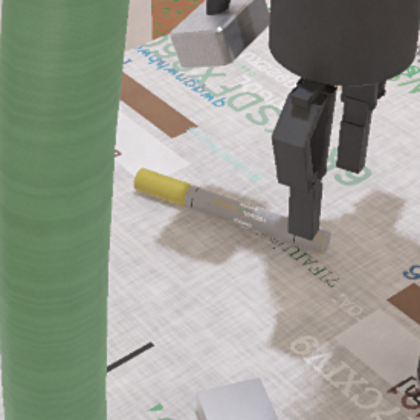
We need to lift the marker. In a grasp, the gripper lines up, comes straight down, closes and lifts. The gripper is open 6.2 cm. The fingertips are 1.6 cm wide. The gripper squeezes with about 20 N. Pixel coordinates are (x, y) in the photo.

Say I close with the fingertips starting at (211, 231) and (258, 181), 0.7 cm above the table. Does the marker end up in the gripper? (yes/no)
yes
